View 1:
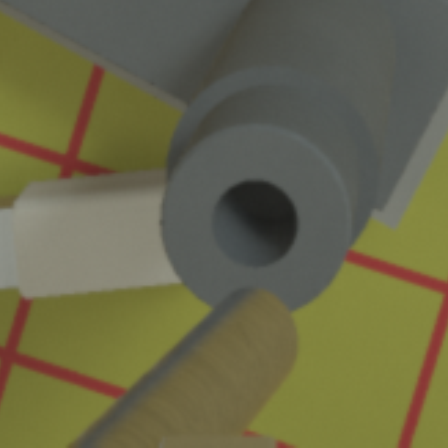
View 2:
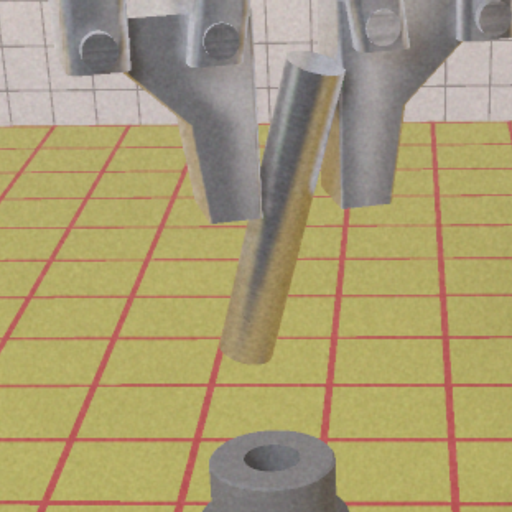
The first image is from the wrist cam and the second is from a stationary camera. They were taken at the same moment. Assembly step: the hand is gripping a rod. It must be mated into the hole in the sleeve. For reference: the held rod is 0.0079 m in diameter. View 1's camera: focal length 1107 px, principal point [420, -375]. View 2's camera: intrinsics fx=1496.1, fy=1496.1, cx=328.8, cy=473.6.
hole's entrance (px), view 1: [254, 223]
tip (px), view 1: [253, 339]
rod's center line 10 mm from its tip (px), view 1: [200, 398]
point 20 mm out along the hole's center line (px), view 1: [210, 351]
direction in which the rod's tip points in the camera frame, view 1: [0.25, 0.18, 0.95]
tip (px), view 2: [246, 350]
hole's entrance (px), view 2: [272, 457]
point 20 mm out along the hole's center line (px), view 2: [266, 335]
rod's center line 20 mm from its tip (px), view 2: [276, 226]
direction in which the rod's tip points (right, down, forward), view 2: [-0.24, 0.80, 0.55]
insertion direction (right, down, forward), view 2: [0.02, 0.88, 0.48]
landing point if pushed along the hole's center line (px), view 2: [251, 460]
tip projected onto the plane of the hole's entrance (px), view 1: [286, 225]
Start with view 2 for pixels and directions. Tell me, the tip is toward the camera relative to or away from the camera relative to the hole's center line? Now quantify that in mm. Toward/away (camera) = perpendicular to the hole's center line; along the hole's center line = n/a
0.5 mm toward
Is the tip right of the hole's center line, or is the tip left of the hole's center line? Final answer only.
left
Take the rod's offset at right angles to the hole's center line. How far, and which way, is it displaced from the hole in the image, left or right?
3.1 mm left
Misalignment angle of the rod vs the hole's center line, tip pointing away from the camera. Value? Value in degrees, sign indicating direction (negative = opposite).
7
